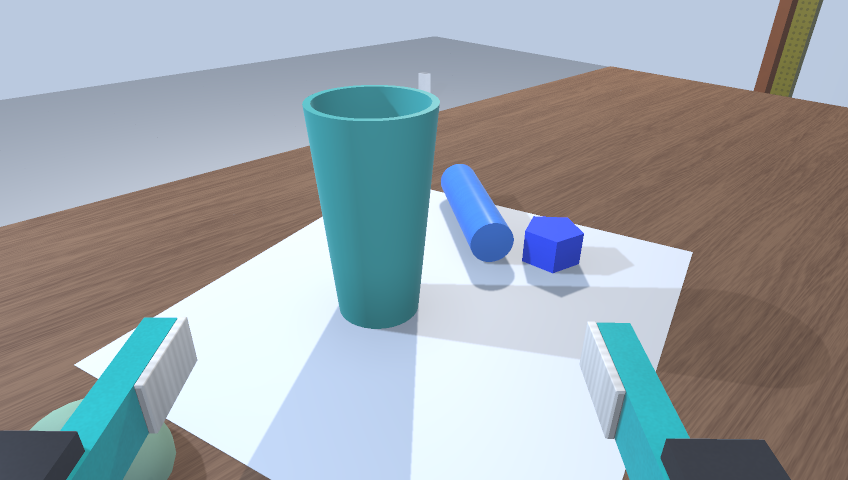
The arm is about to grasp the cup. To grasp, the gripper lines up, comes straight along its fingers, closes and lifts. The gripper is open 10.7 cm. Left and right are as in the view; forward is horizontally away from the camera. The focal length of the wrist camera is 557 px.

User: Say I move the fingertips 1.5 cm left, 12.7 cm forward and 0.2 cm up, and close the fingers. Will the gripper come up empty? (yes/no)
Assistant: no

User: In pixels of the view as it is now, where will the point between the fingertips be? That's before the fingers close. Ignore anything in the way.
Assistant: (371, 164)

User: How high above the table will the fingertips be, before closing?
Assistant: 8.6 cm

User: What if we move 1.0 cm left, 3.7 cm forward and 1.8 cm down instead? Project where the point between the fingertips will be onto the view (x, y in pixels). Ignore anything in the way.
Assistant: (366, 312)

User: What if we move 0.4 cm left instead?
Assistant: (372, 340)

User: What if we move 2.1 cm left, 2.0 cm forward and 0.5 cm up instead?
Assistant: (322, 282)

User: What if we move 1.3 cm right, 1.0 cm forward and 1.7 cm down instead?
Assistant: (432, 362)
